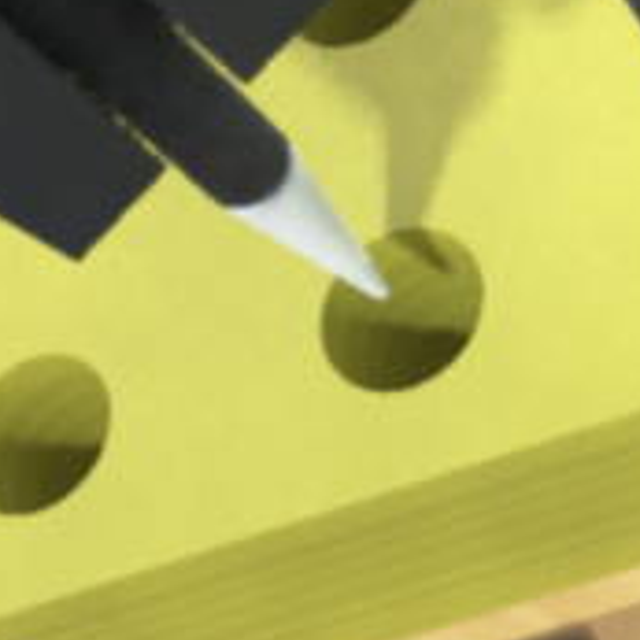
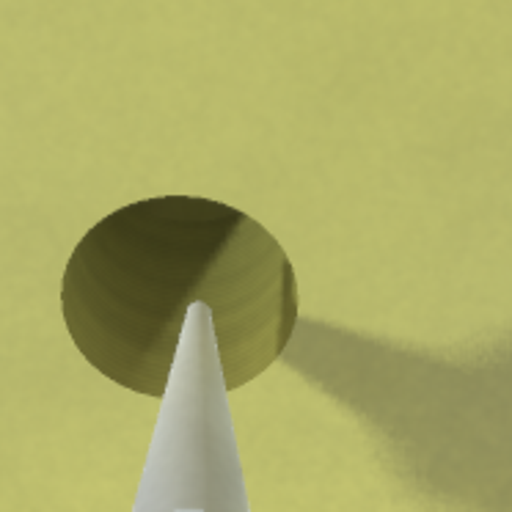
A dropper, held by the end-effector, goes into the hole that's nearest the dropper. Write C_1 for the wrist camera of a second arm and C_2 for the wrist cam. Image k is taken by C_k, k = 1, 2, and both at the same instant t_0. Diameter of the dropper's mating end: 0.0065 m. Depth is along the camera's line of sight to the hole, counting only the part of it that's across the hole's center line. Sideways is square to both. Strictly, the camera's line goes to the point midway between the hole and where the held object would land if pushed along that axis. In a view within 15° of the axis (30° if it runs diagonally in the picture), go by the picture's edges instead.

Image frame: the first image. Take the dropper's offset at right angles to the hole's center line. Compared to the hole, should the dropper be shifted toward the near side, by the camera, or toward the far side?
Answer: Toward the near side, 1 mm.

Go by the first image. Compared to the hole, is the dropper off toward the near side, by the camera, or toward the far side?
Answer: Toward the far side, 1 mm.
